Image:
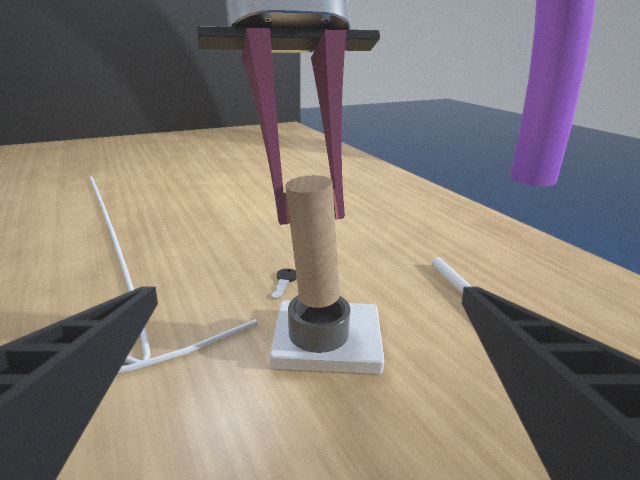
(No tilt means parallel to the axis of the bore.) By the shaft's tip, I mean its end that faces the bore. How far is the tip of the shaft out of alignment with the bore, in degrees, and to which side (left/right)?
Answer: 6 degrees, right
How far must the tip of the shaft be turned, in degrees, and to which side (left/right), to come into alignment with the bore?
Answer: 6 degrees, left
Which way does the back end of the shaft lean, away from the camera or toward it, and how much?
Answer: Toward the camera, 2 degrees.
